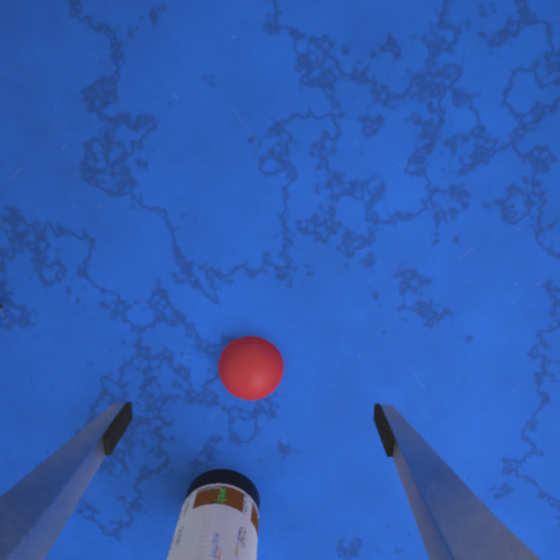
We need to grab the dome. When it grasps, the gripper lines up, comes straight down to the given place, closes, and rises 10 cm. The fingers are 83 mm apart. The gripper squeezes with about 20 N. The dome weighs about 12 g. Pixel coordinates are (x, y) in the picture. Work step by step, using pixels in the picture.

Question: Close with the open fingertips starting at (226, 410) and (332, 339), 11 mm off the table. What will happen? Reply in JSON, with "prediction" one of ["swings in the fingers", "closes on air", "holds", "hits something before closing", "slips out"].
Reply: Way in: clear.
The fingers overlap it by 9 mm from their tips.
They meet a corner or a slope.
That's too steep for friction to hold.
Answer: {"prediction": "slips out"}
